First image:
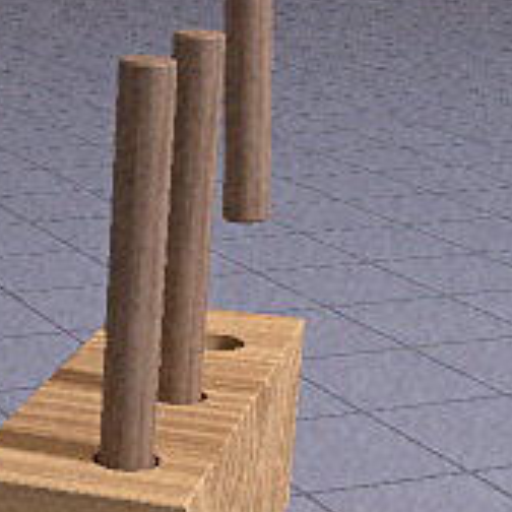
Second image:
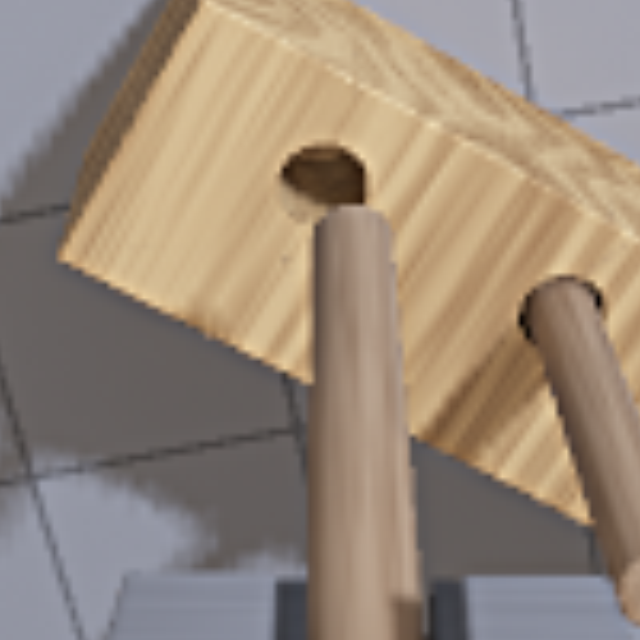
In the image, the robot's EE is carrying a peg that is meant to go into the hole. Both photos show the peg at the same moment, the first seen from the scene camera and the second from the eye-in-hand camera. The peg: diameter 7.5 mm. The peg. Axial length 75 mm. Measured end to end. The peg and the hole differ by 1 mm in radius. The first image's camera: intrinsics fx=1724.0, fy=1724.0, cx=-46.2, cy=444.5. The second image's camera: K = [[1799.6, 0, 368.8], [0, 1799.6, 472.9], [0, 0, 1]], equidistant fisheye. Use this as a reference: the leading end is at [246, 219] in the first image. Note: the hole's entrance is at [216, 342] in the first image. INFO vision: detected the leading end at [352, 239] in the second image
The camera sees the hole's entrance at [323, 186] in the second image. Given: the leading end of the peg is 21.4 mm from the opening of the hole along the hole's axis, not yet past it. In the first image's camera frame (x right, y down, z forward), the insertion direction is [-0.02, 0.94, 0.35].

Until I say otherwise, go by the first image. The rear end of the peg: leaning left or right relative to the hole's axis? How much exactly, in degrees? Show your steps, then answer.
Leading end at [246, 219]
30 mm back along its center line: [248, 30]
If it were straight, that would be at [260, 30]
The difference has a component of 12.1 px left
At about 6.48 px/mm, that's 12.1 / 6.48 = 1.9 mm
Its rear end leans asin(1.9 / 30) = 4° that way, so its leading end points right
Answer: left, 4 degrees

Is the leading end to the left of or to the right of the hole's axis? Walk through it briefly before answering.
Leading end at [246, 219], hole at [216, 342]
Gap along the axis ≈ 21.4 mm
Pushed straight in, it lands at [236, 345]
Its miss has a component of 20.0 px right
Scale that way ≈ 6.06 px/mm
Offset = 20.0 / 6.06 = 3.3 mm
Answer: right
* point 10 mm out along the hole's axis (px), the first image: [220, 284]
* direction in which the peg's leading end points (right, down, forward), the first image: [0.04, 0.94, 0.33]
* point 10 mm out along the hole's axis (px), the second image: [326, 222]
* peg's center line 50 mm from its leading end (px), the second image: [362, 558]
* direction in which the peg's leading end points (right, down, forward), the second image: [-0.02, -0.54, 0.84]
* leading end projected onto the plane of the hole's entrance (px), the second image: [342, 160]
